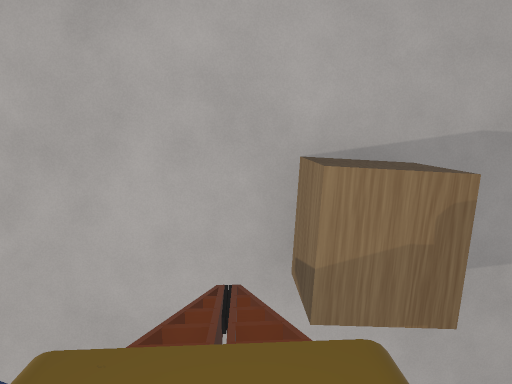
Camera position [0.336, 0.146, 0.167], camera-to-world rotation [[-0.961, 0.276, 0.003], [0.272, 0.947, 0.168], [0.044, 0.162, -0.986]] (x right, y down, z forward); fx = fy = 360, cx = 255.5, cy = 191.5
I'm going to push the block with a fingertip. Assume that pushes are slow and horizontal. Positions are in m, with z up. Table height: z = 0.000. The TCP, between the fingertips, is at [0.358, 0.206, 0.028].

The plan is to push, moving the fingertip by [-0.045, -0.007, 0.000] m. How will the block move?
It slides along with almost no turn.

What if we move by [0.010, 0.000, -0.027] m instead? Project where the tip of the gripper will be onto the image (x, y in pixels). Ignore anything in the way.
[209, 273]
